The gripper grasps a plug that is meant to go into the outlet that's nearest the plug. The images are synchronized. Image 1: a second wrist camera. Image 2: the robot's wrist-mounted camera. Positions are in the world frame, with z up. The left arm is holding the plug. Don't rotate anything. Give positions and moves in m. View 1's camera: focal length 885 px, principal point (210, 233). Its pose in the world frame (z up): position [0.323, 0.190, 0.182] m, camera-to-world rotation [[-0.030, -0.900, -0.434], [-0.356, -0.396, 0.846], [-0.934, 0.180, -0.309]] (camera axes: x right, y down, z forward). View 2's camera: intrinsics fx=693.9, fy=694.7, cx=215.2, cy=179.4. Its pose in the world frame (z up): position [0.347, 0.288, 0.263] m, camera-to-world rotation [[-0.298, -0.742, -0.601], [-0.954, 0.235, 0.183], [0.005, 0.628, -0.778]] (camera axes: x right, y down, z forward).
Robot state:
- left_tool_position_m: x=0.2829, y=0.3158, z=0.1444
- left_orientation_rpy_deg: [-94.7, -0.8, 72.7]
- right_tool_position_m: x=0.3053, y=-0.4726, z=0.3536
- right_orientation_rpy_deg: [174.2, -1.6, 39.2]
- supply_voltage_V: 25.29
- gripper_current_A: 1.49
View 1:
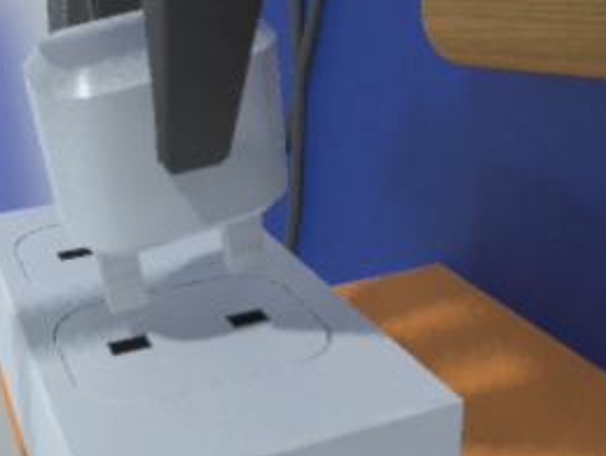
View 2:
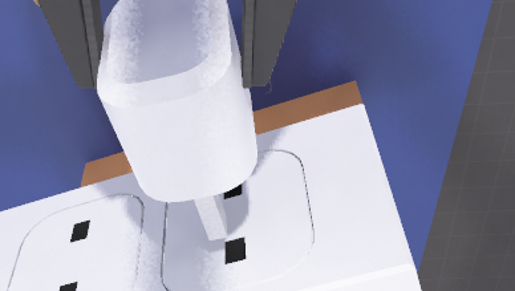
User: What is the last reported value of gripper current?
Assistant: 1.49 A
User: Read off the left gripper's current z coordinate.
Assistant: 0.1444
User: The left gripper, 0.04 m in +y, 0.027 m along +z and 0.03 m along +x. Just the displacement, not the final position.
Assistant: x=0.0300, y=0.0400, z=0.0270
